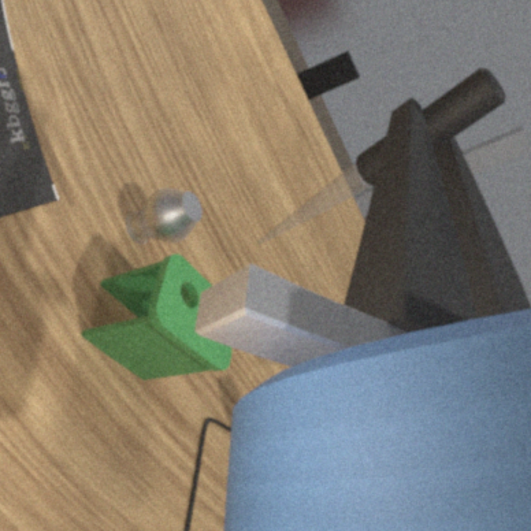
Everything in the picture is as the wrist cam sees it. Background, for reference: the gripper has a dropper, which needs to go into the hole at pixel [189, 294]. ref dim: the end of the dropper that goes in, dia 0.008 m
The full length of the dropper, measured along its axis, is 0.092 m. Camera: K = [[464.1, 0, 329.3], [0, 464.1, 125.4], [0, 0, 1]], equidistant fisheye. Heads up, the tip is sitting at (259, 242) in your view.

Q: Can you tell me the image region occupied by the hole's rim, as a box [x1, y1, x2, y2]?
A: [180, 281, 198, 308]

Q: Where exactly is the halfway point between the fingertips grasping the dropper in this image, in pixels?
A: (422, 121)

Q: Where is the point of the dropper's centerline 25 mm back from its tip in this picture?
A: (309, 210)

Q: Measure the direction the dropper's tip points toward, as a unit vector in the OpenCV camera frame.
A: [-0.70, 0.54, 0.48]

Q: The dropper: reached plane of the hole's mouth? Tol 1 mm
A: No

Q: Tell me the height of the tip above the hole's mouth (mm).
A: 47.0

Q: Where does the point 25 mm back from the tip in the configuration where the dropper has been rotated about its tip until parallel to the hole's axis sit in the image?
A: (326, 218)

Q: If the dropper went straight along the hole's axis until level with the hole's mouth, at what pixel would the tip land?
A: (155, 275)

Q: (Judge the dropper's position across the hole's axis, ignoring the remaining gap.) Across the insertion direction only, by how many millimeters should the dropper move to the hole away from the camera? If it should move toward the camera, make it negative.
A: +17.3 mm

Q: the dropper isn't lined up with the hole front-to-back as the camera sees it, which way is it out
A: forward, toward the camera

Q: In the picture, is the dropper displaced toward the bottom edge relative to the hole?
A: No

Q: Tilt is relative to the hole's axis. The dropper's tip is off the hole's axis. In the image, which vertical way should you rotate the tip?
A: Up

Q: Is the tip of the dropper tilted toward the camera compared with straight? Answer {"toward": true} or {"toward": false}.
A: {"toward": false}

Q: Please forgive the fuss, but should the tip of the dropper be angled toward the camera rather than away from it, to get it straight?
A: Yes
